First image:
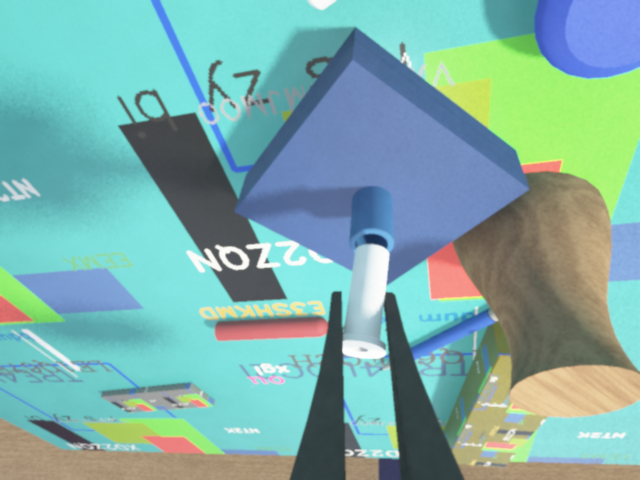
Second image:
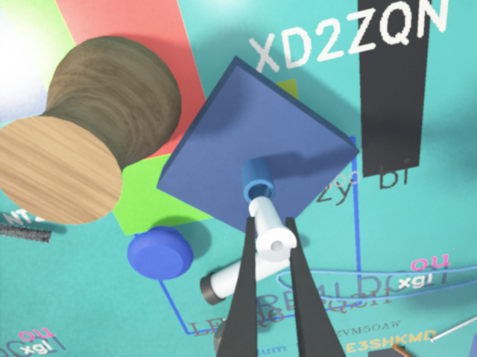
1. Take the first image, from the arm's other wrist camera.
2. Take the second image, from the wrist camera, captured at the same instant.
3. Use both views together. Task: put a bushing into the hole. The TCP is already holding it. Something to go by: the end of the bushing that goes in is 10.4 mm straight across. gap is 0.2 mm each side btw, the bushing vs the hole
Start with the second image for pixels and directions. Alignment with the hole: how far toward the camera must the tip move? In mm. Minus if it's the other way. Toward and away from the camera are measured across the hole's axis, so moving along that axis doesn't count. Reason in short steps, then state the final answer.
The second image: tip at (260, 207), hole at (259, 193)
The first image: tip at (371, 253), hole at (371, 244)
Let g be the gap along the axis, d the offset away from the second image's camera, and s the offset to the right in the second image
s ≈ -0.5 mm
In the second image it looks 6.2 mm out along the axis: 0.57 g + 0.82 d = 6.2
In the first image it looks 2.6 mm out along the axis: 0.75 g - 0.66 d + 0.06 s = 2.6
Solving: g = 6.3 mm, d = 3.2 mm
Answer: 3.2
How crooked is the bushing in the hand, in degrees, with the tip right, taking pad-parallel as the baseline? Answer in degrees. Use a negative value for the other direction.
-8
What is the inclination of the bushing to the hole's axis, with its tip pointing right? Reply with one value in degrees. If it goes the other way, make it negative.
-6
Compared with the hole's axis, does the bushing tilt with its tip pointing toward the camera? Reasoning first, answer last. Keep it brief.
If it were straight, the bushing would be seen about 37° from end-on
It's seen about 28° from end-on
Its rear end leans 37 - 28 = 9° toward the camera, so its tip points away from the camera
Answer: no
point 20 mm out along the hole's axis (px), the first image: (370, 295)
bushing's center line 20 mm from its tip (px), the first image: (364, 313)
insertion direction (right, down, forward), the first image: [0.09, -0.74, 0.66]
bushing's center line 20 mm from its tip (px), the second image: (270, 230)
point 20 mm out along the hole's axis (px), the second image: (264, 221)
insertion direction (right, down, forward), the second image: [-0.04, -0.52, 0.85]
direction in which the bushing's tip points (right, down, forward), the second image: [-0.12, -0.36, 0.93]
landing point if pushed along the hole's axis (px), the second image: (259, 199)
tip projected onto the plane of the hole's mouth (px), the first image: (372, 238)
